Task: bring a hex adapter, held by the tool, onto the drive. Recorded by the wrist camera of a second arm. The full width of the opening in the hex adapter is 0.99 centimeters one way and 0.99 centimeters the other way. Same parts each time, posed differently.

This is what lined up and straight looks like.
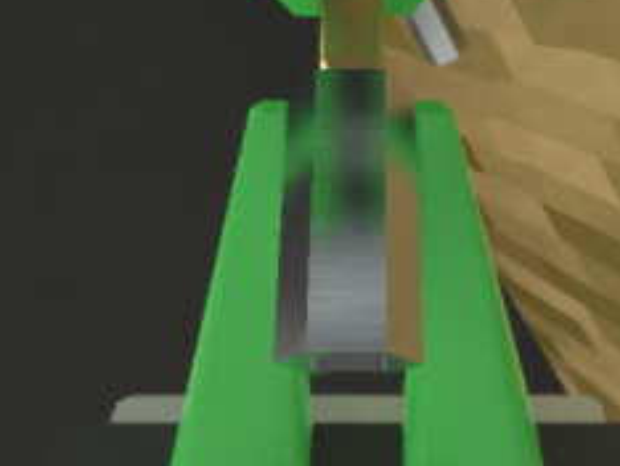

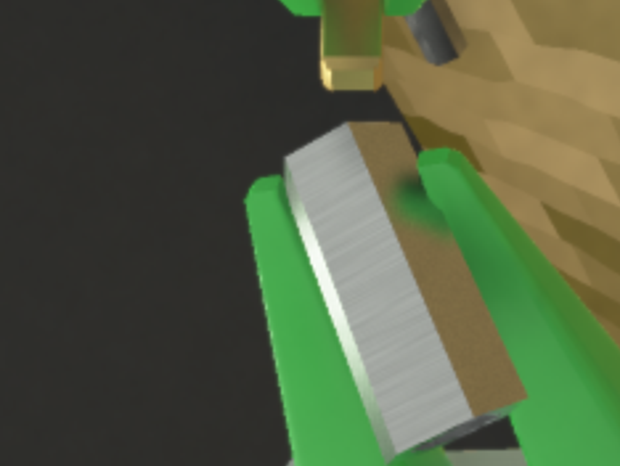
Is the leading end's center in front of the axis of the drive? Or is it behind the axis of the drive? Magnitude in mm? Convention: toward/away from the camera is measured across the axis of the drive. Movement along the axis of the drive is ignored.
3.4 mm in front

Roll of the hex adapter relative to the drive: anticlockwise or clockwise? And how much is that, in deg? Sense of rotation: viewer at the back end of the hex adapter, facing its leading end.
23 degrees anticlockwise

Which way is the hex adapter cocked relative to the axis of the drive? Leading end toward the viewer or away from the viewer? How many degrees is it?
3 degrees away

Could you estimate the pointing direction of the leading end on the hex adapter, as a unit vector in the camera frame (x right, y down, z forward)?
[-0.37, -0.81, 0.46]

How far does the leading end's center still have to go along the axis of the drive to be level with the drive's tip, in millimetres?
13.9 mm

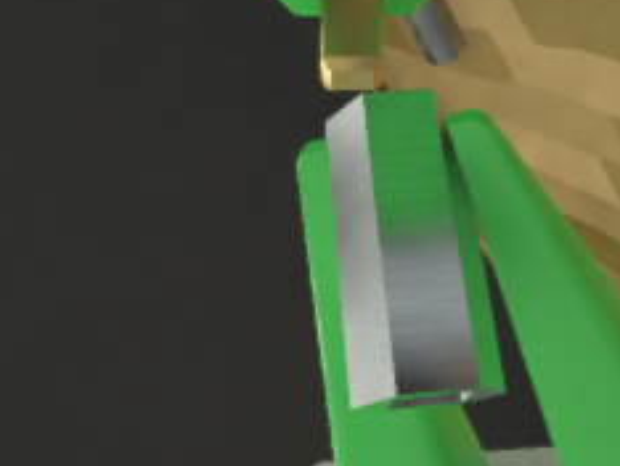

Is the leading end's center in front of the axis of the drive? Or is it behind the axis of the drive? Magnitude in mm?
2.7 mm in front

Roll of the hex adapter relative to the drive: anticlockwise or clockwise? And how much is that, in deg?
4 degrees clockwise

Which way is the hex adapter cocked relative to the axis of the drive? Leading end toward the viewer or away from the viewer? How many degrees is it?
0 degrees

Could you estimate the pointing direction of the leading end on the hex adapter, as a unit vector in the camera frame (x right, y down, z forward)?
[-0.11, -0.88, 0.46]

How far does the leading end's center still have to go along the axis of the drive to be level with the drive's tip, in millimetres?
7.4 mm

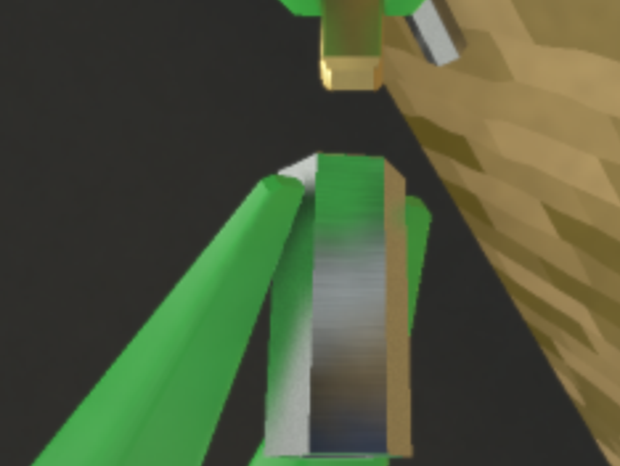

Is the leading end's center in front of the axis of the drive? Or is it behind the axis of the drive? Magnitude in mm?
6.2 mm behind

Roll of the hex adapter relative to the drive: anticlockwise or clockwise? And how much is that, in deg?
10 degrees clockwise

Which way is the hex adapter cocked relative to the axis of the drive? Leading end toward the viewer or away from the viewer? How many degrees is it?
2 degrees toward

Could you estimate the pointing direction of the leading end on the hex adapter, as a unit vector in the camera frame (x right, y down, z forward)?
[-0.01, -0.90, 0.44]

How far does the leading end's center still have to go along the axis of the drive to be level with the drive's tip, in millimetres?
13.0 mm

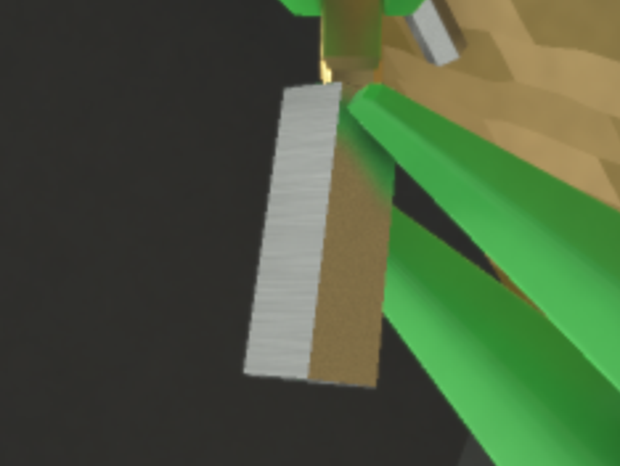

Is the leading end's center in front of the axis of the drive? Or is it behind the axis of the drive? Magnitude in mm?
0.7 mm in front

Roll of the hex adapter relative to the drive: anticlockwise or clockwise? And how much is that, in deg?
29 degrees anticlockwise

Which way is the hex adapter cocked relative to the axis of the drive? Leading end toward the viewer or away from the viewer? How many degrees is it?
7 degrees toward

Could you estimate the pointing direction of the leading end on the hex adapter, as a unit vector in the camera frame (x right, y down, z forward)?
[0.09, -0.93, 0.36]

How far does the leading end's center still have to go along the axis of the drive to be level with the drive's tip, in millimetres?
4.4 mm

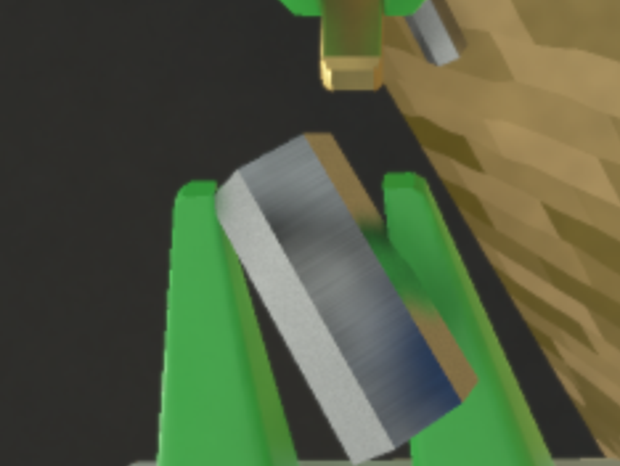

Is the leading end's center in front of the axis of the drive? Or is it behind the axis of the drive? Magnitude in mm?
2.5 mm in front

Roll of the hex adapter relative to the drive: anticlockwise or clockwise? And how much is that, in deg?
4 degrees clockwise

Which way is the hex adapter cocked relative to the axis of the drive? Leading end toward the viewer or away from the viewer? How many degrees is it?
10 degrees toward

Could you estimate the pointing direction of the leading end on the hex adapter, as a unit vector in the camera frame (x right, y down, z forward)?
[-0.52, -0.83, 0.23]

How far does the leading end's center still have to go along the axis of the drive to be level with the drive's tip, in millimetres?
15.4 mm

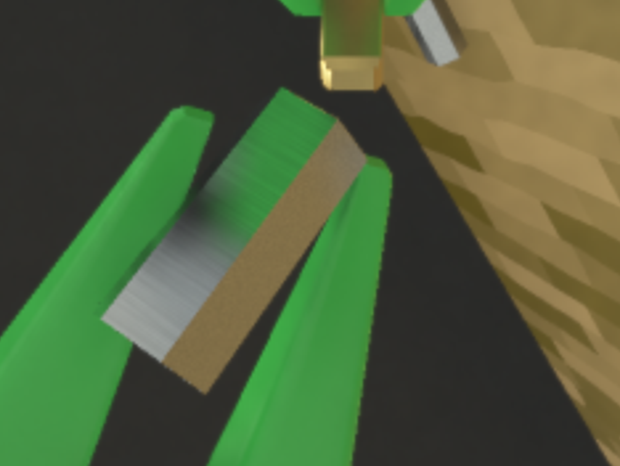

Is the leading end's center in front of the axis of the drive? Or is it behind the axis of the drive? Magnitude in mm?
3.0 mm behind

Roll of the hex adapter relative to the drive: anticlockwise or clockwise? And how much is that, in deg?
1 degree anticlockwise

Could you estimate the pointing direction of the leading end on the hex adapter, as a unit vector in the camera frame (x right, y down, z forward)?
[0.54, -0.74, 0.40]

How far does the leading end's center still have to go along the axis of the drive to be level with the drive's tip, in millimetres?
6.7 mm

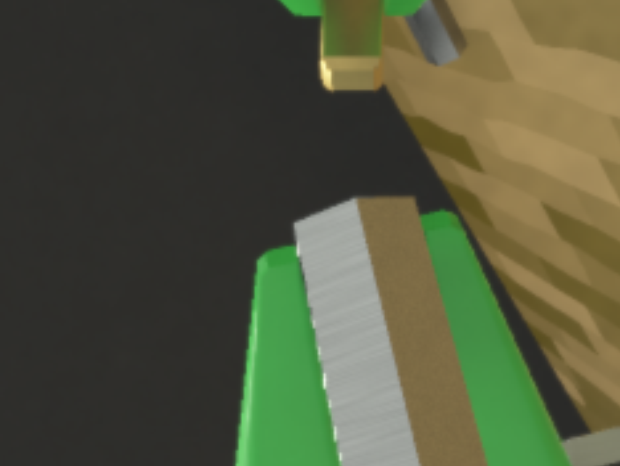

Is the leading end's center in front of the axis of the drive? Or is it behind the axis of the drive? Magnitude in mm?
1.6 mm behind

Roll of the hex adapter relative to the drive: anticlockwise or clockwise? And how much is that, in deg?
28 degrees anticlockwise

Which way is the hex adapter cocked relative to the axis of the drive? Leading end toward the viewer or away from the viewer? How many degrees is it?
0 degrees

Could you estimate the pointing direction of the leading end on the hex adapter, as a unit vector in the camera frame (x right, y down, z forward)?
[-0.23, -0.86, 0.45]

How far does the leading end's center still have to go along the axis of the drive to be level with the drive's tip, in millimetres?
21.9 mm
